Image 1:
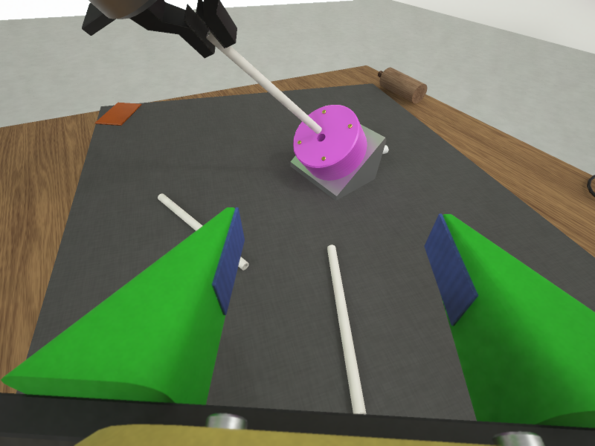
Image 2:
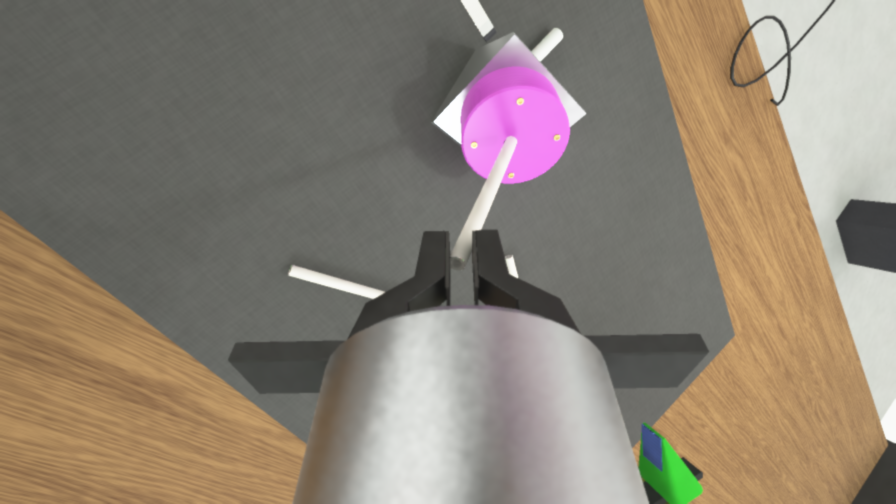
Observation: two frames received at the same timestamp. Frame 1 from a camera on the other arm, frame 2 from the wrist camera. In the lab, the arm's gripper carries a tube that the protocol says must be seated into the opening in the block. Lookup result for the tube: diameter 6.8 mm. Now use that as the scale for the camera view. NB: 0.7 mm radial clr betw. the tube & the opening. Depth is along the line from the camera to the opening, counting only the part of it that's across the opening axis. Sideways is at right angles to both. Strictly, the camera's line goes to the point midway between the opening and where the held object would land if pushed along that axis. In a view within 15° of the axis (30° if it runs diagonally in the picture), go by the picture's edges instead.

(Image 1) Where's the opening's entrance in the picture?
(321, 137)

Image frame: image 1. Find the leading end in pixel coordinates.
(318, 130)

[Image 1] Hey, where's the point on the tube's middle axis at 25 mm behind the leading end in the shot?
(300, 114)

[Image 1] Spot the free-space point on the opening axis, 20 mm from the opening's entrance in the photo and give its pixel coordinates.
(312, 125)

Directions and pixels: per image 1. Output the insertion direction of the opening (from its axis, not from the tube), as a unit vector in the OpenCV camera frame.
[0.44, 0.28, 0.85]

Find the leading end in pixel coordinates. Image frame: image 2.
(511, 141)

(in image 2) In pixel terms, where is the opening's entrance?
(510, 143)

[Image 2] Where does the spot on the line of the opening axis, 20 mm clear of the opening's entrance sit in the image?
(514, 162)

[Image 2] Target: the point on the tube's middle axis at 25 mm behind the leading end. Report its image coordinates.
(503, 159)

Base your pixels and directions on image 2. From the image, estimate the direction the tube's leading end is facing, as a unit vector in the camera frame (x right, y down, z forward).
[0.30, -0.59, 0.75]

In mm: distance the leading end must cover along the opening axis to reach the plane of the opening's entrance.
5.0 mm

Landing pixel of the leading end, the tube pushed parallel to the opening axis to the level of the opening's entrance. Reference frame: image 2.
(510, 137)

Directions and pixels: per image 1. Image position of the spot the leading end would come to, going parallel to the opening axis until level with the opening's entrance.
(320, 133)

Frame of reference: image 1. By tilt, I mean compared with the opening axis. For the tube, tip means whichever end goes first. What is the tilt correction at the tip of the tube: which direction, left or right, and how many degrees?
Left, 12°

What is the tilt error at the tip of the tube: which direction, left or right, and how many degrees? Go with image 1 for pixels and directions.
Right, 12°

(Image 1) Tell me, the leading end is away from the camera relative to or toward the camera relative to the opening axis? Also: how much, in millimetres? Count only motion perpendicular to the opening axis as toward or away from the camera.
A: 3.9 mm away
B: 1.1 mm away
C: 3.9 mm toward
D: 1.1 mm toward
A

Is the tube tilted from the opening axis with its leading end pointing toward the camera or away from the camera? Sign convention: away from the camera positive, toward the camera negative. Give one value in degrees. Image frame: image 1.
-15

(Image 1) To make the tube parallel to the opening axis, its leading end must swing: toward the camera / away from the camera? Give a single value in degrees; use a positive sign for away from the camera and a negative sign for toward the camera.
15
